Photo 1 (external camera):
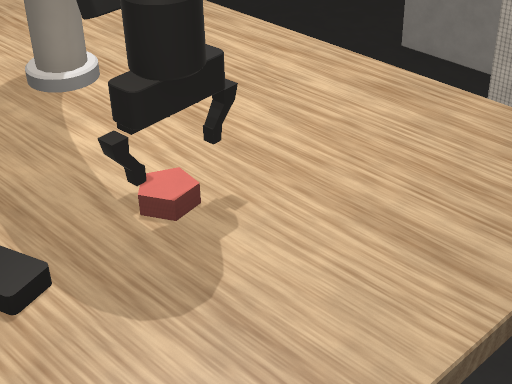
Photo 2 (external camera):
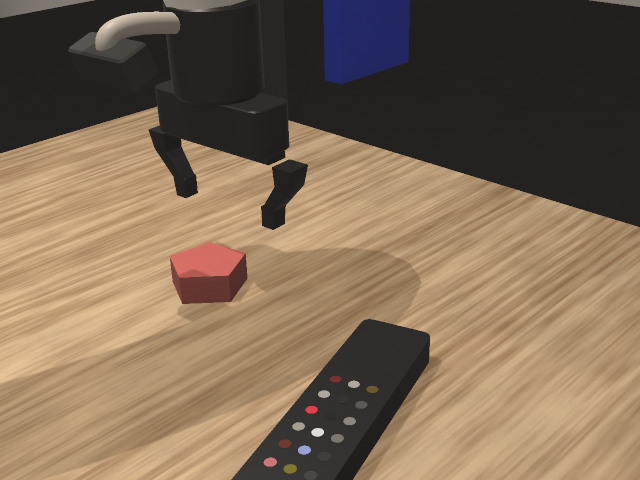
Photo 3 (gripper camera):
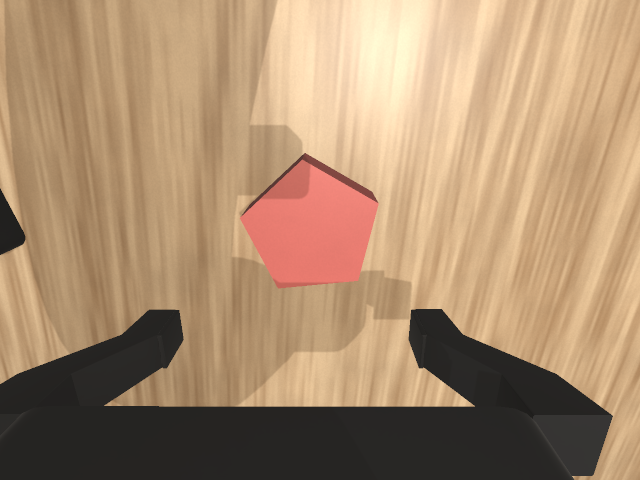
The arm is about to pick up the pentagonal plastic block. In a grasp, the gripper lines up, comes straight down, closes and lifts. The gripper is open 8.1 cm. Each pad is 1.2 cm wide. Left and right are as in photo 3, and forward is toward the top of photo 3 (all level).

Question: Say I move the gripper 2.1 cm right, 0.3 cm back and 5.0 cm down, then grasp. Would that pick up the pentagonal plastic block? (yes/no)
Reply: no

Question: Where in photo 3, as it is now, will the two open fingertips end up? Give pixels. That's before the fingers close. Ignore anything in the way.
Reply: (262, 274) and (430, 273)

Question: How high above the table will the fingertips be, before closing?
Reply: 0.9 cm

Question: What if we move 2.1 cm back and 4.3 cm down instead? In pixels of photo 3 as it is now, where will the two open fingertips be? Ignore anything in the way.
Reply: (218, 312) and (386, 312)

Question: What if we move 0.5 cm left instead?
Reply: (167, 324) and (394, 324)
